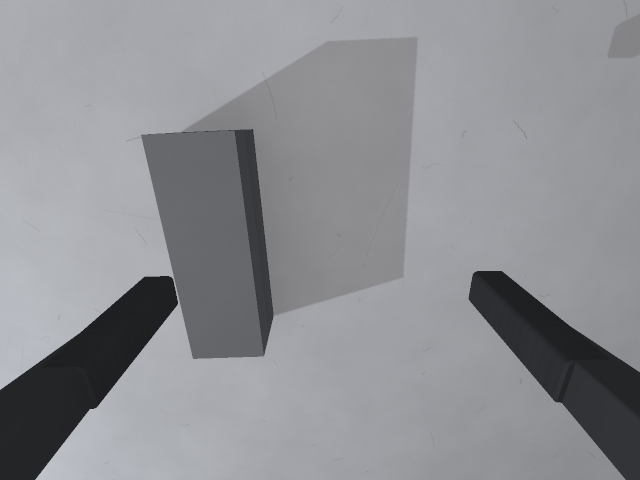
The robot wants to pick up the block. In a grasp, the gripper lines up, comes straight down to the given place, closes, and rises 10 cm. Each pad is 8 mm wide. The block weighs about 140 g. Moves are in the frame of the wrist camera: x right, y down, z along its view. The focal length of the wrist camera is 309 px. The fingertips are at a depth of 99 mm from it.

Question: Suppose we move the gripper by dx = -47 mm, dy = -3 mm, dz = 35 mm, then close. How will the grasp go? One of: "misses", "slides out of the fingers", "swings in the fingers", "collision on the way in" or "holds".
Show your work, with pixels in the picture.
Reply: Open fingertips: [106, 270] and [321, 267]
Their height above the table: 44 mm
Way in: clear.
Between the pads: nothing. They close 8 mm short of it.
Answer: misses
